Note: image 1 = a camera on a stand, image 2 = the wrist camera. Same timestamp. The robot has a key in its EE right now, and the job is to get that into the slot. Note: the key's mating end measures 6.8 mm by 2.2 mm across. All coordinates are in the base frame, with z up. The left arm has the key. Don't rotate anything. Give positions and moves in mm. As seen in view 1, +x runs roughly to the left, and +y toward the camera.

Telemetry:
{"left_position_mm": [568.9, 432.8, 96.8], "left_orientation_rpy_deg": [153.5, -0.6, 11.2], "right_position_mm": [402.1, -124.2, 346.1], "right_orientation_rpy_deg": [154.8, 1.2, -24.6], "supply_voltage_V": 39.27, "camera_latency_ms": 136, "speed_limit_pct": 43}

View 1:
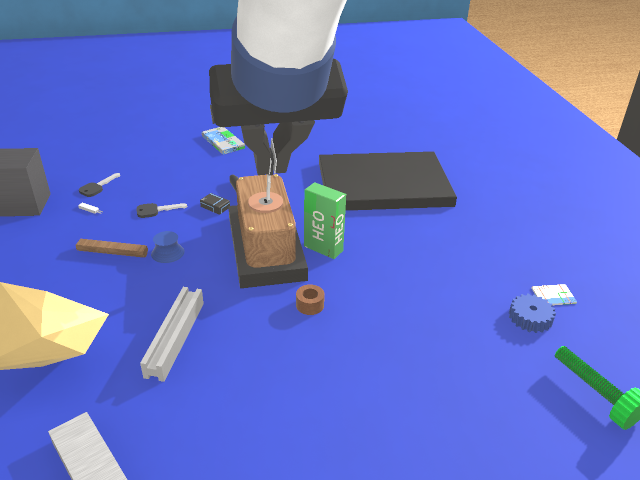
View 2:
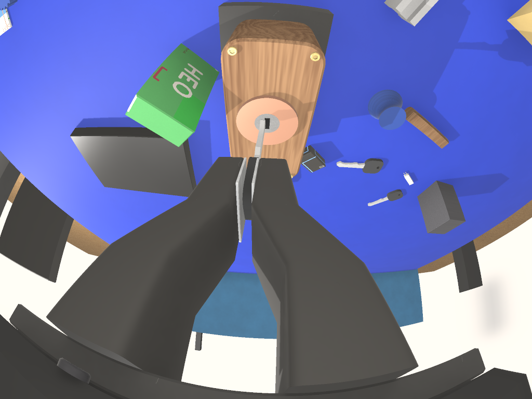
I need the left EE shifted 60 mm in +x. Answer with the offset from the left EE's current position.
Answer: [60.0, 0.0, 0.0]
